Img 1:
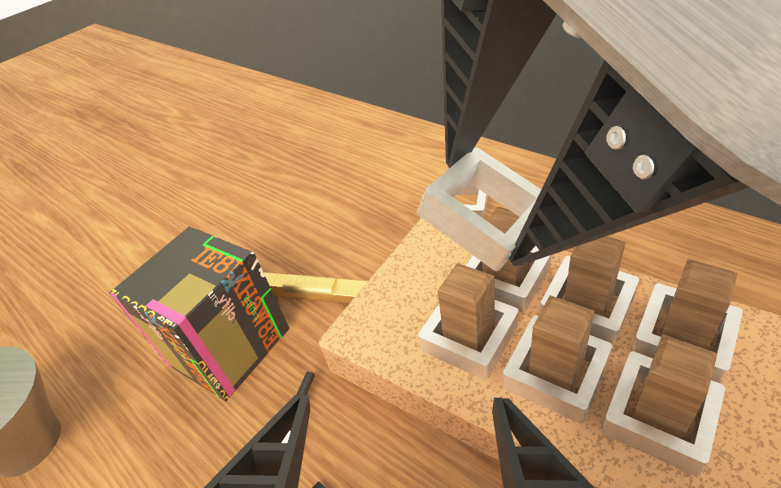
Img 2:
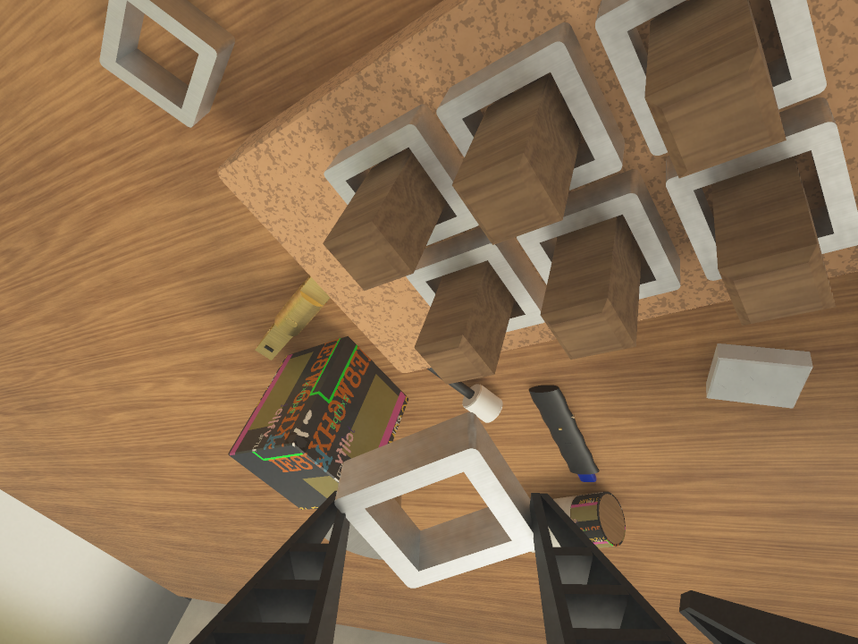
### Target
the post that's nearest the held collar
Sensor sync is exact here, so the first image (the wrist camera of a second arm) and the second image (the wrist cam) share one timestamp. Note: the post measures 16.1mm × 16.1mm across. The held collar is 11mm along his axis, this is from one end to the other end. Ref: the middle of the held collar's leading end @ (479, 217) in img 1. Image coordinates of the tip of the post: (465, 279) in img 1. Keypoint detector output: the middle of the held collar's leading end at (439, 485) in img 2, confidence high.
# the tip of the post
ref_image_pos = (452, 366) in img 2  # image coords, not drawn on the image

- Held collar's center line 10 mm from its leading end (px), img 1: (491, 196)
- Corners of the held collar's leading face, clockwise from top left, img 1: (414, 213), (465, 168), (540, 220), (496, 273)
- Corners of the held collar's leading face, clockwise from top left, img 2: (339, 462), (472, 408), (535, 506), (412, 548)
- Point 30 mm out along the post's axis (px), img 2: (419, 465)
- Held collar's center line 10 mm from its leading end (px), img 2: (439, 522)
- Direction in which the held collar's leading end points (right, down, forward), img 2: [0.02, -0.51, 0.86]
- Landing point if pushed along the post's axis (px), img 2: (476, 363)
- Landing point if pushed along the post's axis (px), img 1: (482, 287)
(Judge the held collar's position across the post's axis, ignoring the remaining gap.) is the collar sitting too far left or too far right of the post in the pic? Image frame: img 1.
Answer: too far right
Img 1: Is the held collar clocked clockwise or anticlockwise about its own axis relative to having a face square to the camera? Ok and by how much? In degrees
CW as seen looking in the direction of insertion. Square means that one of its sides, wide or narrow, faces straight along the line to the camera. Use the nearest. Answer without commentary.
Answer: 11 degrees clockwise
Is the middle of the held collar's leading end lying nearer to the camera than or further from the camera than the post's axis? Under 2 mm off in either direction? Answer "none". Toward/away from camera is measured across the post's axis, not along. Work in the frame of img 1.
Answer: Nearer
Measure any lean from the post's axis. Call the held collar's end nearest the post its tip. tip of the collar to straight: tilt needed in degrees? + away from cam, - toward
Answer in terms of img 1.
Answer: -6°
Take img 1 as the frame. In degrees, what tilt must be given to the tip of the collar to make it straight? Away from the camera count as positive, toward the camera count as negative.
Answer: -6°
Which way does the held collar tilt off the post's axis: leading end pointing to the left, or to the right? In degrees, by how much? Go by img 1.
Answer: 22 degrees left
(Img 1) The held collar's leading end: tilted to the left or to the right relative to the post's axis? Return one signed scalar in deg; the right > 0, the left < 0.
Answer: -22
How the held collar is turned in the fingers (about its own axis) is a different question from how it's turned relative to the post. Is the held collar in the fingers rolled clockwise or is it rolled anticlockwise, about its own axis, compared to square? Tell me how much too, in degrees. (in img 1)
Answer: 28 degrees anticlockwise
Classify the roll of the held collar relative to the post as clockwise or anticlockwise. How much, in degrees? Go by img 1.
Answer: 4 degrees clockwise
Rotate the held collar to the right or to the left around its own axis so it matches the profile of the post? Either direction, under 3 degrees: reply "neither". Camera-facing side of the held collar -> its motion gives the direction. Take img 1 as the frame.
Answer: Right
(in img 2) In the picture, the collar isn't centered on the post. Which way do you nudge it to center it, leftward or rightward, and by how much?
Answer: Leftward, 5.8 mm
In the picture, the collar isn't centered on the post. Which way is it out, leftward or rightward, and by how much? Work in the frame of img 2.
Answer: Rightward, 5.8 mm
